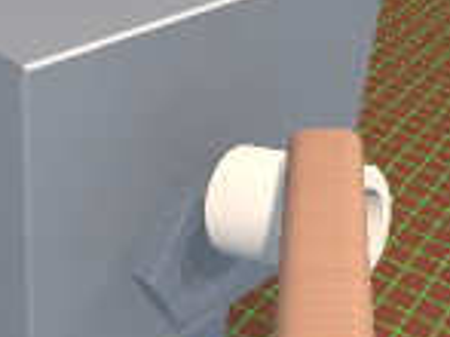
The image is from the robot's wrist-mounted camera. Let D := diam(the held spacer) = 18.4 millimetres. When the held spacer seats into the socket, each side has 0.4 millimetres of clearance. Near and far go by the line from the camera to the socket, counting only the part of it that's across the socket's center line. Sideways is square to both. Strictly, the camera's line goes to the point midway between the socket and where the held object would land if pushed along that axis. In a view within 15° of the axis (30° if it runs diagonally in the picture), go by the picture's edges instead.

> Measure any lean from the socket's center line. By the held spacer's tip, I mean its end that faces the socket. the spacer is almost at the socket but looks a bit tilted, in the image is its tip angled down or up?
its tip is angled down.

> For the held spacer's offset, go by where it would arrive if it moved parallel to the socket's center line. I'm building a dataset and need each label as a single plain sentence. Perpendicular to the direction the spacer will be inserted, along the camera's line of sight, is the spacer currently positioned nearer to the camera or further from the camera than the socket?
It is positioned nearer to the camera.

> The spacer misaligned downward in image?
No

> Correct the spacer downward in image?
Yes
